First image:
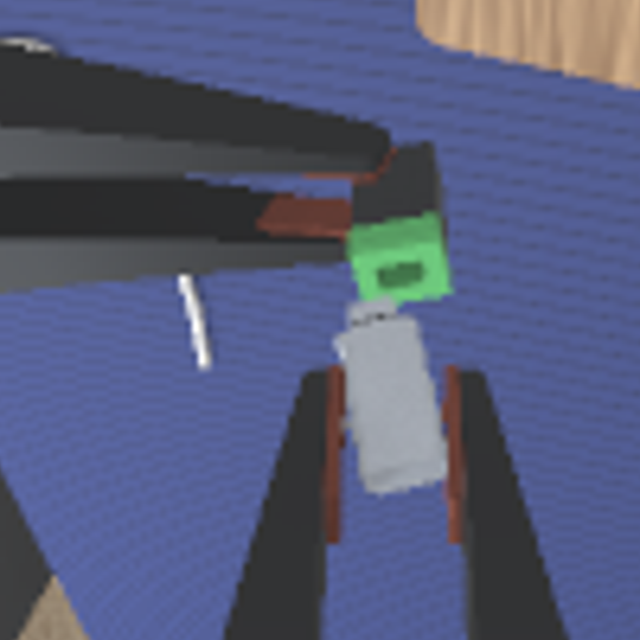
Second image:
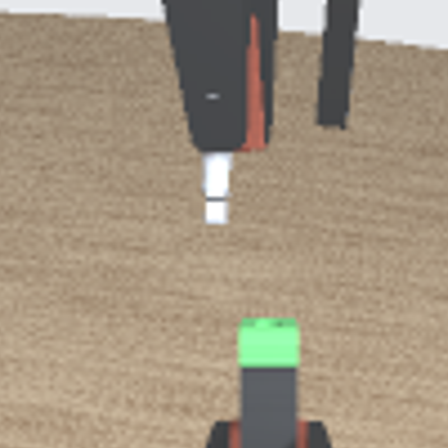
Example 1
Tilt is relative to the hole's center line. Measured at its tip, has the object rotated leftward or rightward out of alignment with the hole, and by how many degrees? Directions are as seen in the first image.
Leftward, 7°
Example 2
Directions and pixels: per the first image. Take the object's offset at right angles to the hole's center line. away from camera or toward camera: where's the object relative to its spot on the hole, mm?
toward camera, 7.7 mm
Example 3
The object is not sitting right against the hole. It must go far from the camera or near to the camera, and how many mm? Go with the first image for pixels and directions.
Far from the camera, by 7.7 mm.
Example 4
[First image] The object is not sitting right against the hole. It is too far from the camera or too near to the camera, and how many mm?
Too near to the camera, by 7.7 mm.
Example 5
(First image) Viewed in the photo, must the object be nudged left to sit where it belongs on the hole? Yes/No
No
